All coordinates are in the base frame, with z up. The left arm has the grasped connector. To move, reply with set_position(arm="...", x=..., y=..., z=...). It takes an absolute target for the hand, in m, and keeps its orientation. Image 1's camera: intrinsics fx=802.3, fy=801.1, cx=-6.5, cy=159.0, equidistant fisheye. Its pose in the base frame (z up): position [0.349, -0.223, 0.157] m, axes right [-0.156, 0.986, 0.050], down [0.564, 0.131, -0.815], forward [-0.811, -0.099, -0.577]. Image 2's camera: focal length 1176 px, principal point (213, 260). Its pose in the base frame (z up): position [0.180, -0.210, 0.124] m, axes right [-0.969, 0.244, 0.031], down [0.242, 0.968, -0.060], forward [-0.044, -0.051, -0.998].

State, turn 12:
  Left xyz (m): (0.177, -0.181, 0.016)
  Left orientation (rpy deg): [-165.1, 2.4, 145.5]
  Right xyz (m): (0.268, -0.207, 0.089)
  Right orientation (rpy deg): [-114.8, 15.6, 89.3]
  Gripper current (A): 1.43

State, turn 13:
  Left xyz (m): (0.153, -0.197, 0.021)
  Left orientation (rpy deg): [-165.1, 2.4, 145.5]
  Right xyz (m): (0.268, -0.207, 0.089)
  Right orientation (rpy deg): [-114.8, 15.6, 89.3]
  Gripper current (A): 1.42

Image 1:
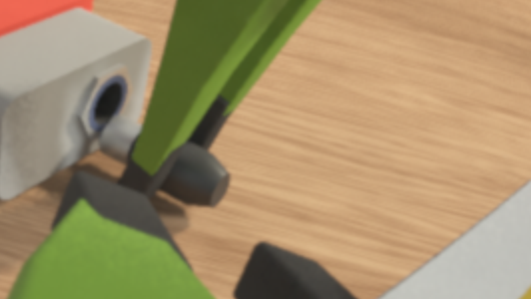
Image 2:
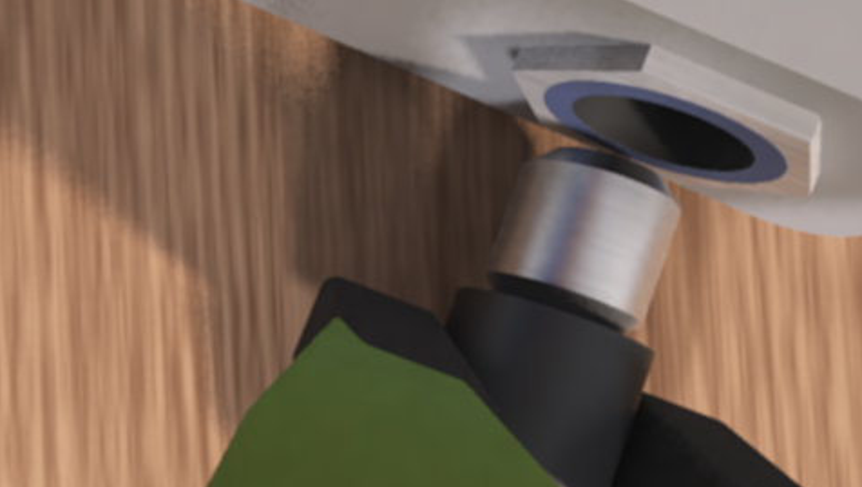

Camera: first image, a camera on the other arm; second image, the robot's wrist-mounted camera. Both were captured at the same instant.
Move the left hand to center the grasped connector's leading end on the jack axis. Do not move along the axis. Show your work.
Now at (0.153, -0.197, 0.021)
Move by (0.000, 0.000, 0.010)
x: 0.153 + 0.000 = 0.153
y: -0.197 + 0.000 = -0.197
z: 0.021 + 0.010 = 0.031
Answer: set_position(arm="left", x=0.153, y=-0.197, z=0.031)
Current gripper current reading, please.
1.42 A
